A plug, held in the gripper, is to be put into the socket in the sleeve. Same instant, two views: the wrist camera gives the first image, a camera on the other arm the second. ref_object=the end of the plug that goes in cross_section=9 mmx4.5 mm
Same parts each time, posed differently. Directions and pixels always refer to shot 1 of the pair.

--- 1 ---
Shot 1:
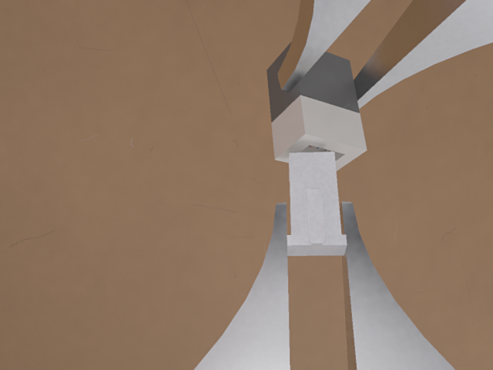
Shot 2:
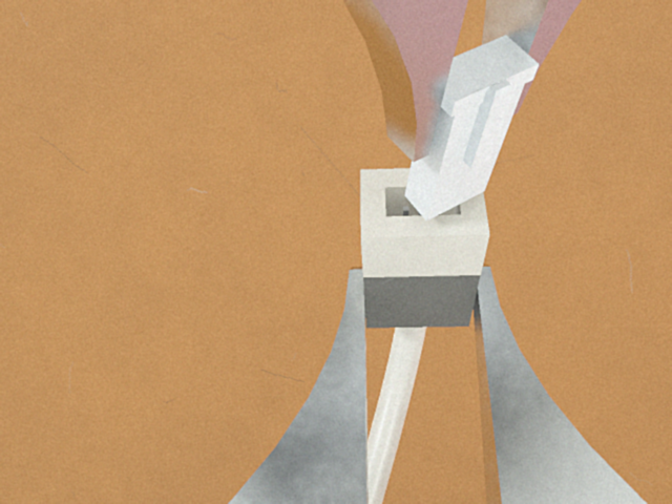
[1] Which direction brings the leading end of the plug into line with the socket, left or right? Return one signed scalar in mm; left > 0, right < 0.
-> -2.0
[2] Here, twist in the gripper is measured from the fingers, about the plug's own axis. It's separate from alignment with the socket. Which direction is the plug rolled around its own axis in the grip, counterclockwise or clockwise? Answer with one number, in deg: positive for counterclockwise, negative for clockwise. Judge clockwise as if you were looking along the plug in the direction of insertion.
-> 0

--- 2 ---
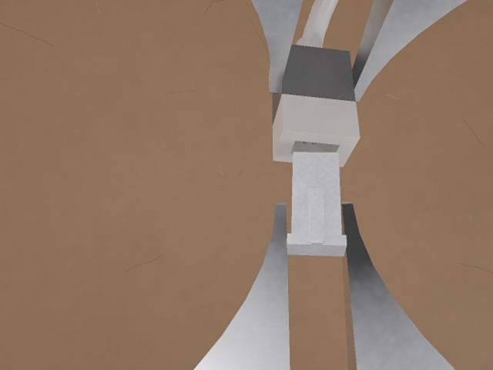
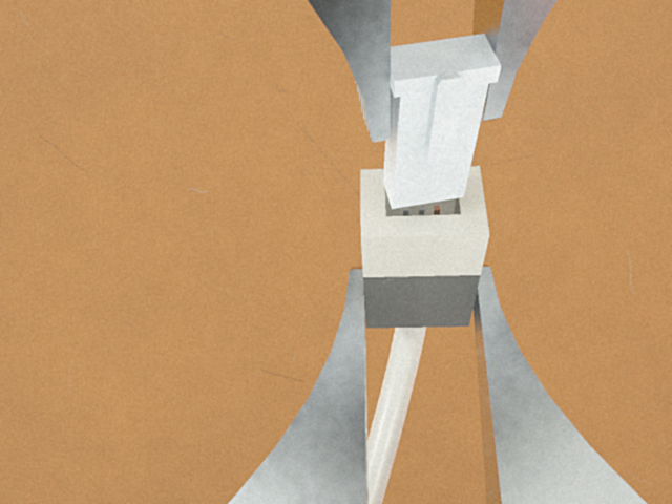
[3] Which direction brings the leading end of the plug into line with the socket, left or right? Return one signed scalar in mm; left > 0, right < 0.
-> 0.0
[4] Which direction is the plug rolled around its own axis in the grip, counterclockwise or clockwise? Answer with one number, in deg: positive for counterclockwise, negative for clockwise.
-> 0
